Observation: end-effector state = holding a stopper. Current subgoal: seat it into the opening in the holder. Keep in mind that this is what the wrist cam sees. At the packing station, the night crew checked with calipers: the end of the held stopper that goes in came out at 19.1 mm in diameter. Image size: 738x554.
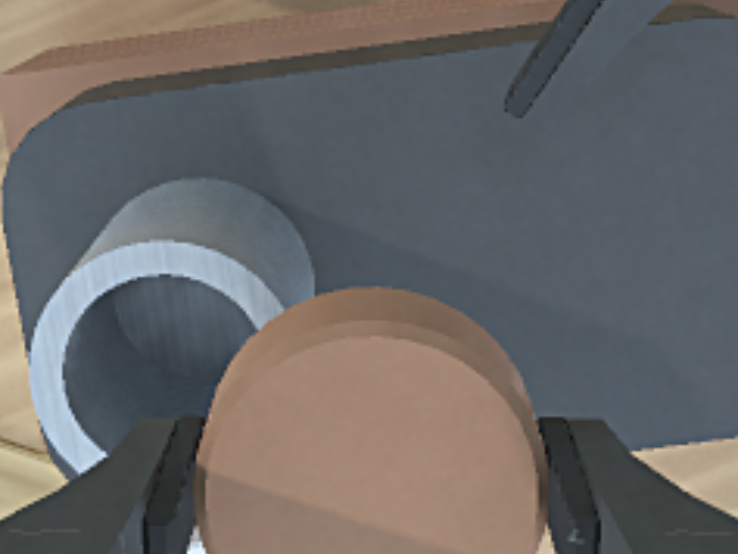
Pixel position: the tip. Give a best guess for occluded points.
(371, 372)

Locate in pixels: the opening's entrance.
(165, 375)

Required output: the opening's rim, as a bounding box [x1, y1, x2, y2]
[62, 274, 269, 473]

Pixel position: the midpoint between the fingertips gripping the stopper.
(371, 450)

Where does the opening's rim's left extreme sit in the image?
(64, 354)

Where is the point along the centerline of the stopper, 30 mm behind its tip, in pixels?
(371, 472)

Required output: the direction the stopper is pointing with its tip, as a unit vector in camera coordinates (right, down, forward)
[-0.01, -0.22, 0.97]

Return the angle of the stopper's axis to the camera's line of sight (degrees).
15°

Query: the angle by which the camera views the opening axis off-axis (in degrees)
16°

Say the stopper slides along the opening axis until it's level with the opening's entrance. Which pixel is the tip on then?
(371, 368)

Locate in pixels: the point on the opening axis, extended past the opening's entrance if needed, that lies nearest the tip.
(164, 379)

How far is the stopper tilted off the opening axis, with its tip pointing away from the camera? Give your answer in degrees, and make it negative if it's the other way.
0

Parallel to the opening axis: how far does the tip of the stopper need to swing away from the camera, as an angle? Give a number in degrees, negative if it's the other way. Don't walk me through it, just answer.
0

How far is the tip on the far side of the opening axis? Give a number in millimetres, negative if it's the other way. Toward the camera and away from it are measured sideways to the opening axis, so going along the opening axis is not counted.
-4.8

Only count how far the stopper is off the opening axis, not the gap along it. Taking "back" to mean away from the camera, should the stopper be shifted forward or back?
back
